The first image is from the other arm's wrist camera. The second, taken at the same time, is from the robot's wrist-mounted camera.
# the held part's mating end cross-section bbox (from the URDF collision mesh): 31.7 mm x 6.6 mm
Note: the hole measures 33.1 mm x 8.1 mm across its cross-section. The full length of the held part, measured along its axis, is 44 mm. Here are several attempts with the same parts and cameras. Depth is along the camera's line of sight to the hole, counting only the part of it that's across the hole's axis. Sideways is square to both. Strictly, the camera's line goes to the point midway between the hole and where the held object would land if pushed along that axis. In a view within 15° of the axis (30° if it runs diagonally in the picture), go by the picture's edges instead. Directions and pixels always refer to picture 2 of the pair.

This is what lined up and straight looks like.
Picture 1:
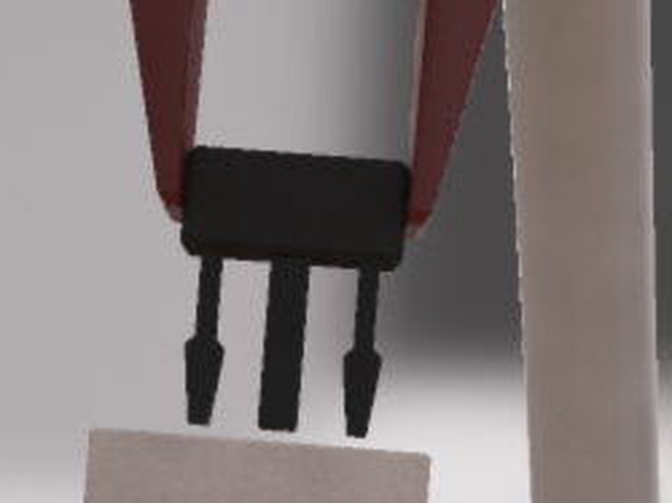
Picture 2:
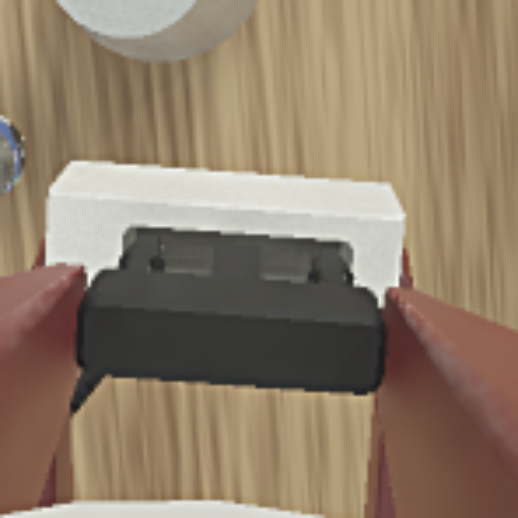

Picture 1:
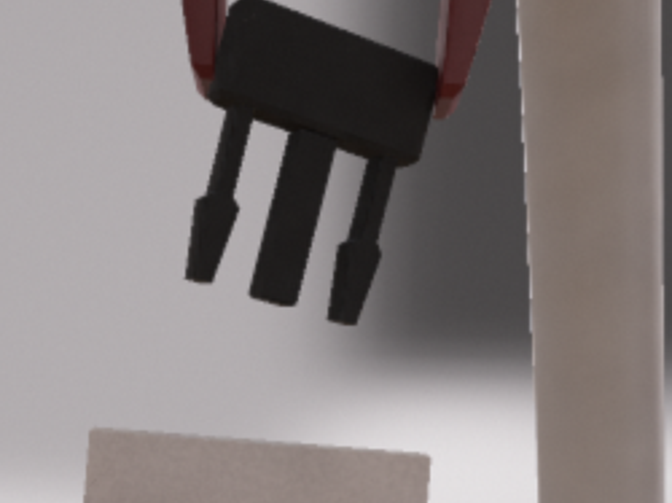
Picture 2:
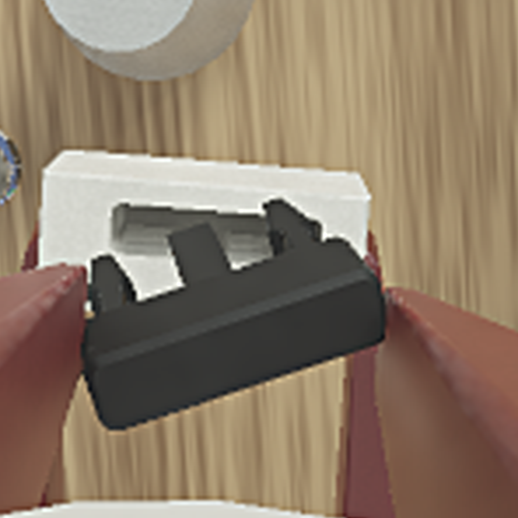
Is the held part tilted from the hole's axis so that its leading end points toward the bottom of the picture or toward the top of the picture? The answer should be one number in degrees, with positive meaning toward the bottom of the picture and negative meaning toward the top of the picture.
-6
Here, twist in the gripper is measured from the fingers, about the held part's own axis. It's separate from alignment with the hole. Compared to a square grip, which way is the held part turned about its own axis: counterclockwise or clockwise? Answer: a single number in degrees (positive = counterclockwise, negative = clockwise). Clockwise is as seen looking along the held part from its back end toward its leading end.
21
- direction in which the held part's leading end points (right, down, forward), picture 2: [-0.16, -0.25, 0.96]
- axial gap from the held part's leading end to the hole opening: 2.35 cm

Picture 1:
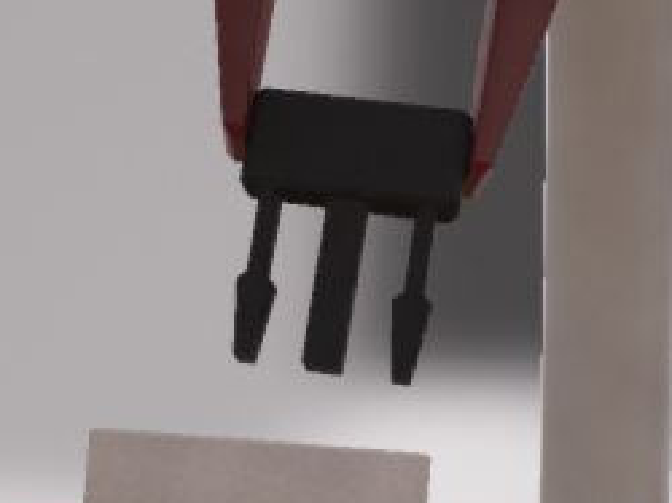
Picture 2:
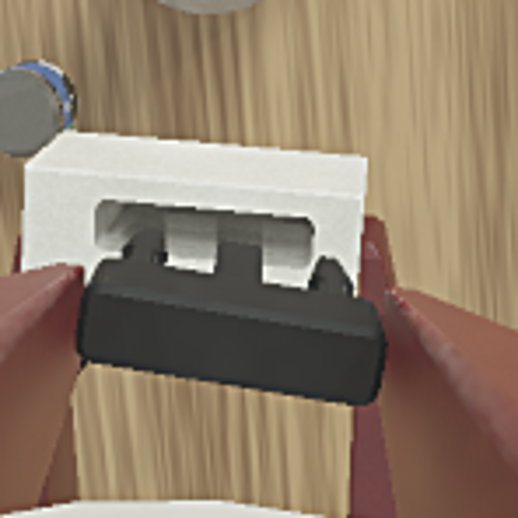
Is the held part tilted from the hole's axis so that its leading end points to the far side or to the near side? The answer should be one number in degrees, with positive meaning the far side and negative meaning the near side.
4
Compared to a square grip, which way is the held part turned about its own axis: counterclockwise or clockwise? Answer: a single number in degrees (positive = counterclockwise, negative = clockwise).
-5
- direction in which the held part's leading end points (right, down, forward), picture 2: [0.01, -0.18, 0.98]
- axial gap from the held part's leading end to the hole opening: 1.28 cm

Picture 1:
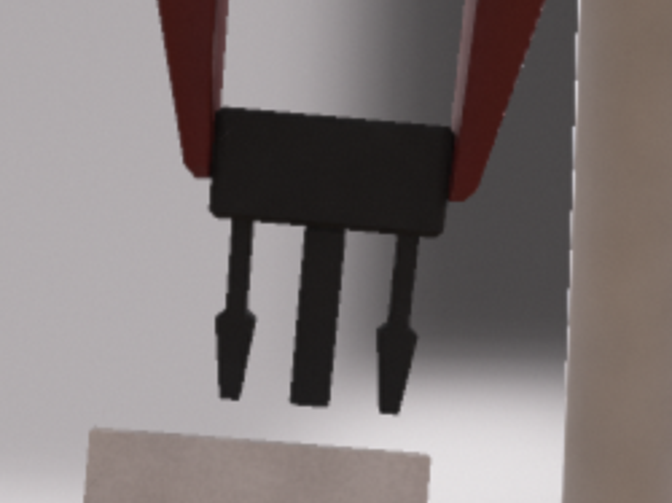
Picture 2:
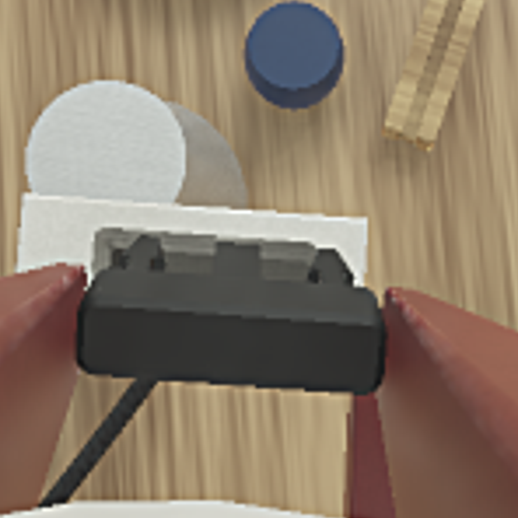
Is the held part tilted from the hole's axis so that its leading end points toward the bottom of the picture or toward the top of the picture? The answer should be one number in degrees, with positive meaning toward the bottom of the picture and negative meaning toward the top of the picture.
-18
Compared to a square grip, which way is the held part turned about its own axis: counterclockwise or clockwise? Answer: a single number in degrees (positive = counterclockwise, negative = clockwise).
0
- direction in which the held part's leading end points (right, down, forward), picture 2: [0.01, -0.18, 0.98]
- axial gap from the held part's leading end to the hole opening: 0.74 cm

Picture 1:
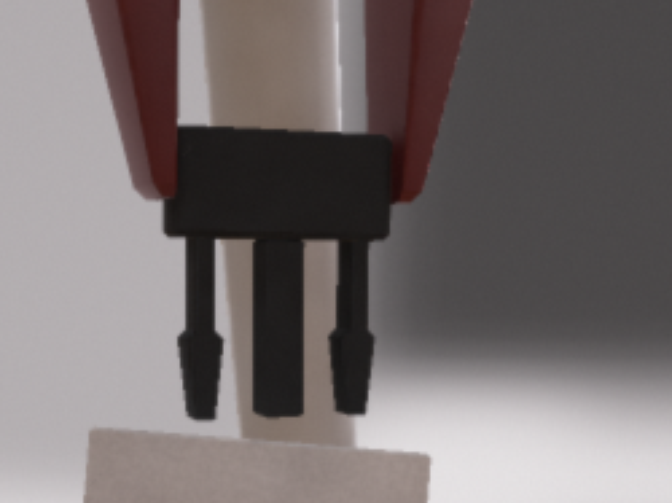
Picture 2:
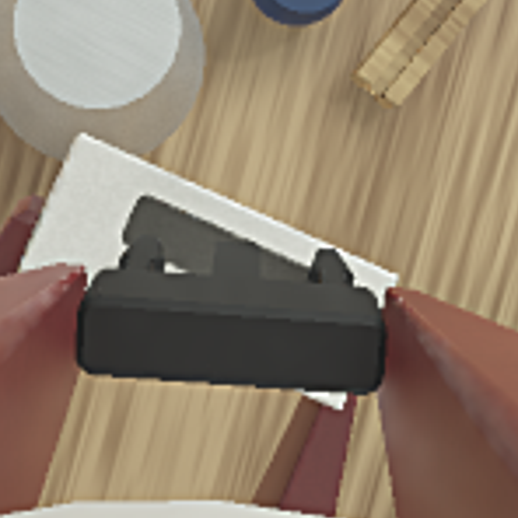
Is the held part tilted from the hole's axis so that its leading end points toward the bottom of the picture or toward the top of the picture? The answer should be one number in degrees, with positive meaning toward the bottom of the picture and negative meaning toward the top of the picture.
-9
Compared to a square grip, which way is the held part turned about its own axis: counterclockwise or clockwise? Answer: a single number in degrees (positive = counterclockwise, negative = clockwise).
0
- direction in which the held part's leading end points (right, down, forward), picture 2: [0.01, -0.18, 0.98]
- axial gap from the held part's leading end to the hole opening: 0.50 cm

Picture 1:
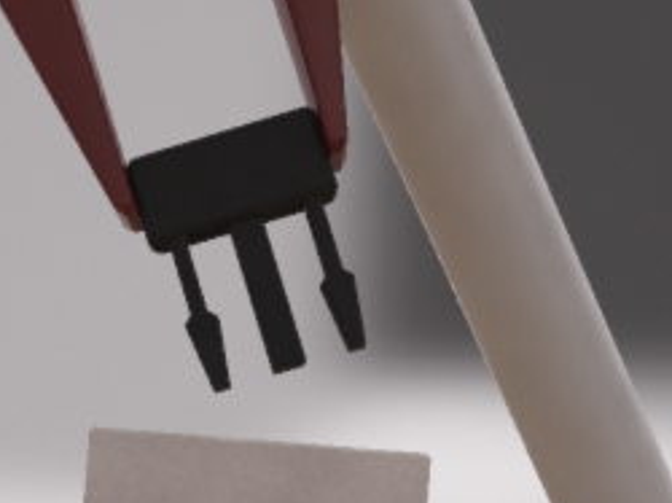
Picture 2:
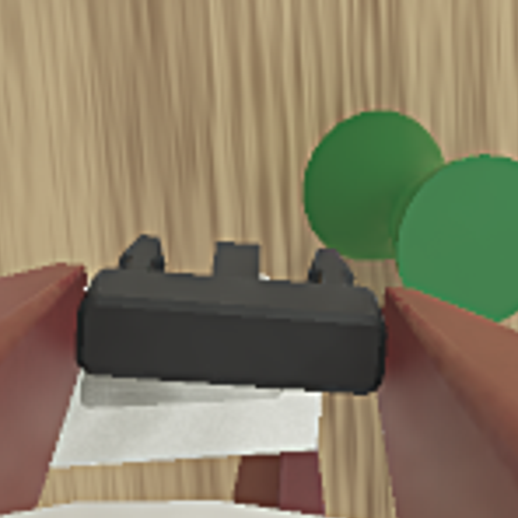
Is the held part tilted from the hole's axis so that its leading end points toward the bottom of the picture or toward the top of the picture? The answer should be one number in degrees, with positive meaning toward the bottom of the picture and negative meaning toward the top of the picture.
4
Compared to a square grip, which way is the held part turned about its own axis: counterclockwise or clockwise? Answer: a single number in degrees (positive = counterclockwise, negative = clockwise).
0
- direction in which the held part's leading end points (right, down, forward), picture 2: [0.01, -0.18, 0.98]
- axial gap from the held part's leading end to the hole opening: 1.57 cm
